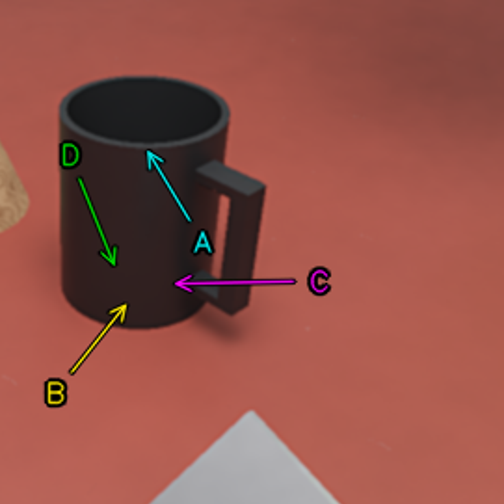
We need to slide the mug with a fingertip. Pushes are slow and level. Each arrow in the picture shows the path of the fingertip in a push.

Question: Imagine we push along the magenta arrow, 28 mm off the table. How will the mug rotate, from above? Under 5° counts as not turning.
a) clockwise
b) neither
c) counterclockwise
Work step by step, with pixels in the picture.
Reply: The push goes from [293, 281] to [176, 283].
In the picture, it goes mostly left.
The center of mass is at [147, 218]. Projected to the push's height, it's at [146, 242].
The push's line passes below the center of mass.
Pushing left, below the center of mass, turns it clockwise.
Answer: a
